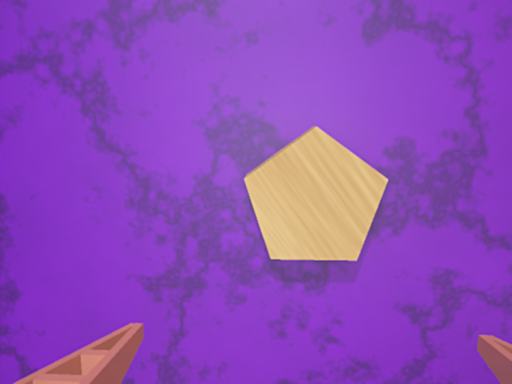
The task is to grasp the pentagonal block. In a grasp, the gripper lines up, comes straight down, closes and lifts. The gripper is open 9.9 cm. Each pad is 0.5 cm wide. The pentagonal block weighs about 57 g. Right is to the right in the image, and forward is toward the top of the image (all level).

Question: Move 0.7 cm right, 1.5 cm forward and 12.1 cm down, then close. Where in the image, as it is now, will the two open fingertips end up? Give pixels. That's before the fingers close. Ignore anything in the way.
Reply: (222, 203) and (388, 206)

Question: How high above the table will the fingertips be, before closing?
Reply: 1.6 cm

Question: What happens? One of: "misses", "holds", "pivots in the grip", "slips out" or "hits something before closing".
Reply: holds
